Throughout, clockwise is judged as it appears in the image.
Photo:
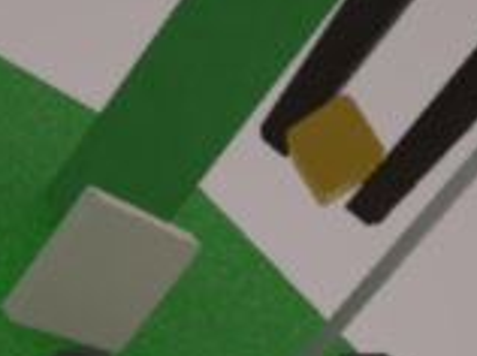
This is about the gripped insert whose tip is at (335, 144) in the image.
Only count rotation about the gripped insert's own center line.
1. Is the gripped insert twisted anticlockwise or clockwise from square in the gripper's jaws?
Clockwise
